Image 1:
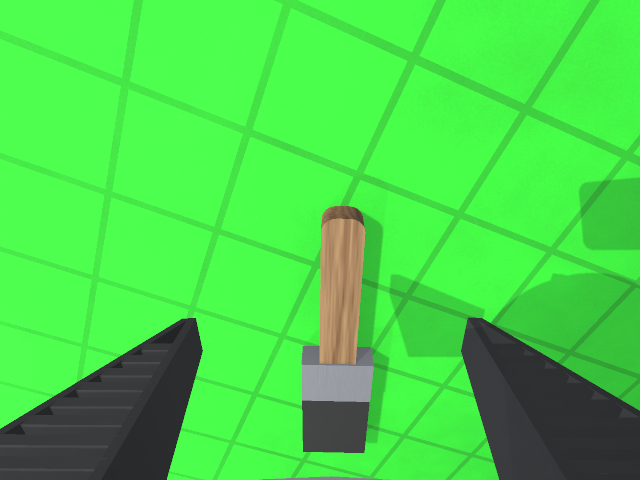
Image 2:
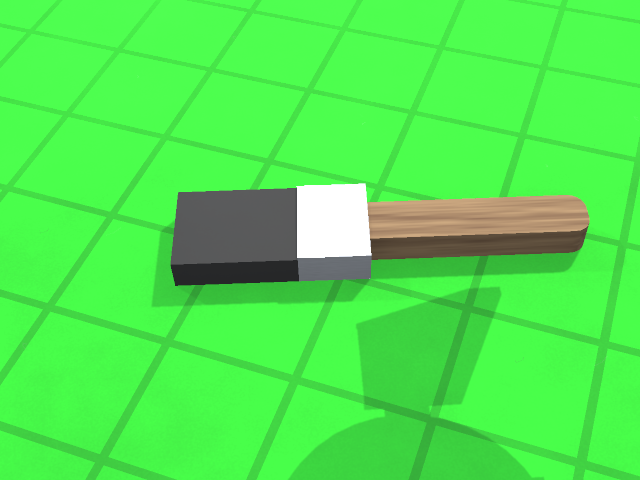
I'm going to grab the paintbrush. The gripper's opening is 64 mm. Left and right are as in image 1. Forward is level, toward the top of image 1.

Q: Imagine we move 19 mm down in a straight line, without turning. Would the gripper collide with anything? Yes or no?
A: No
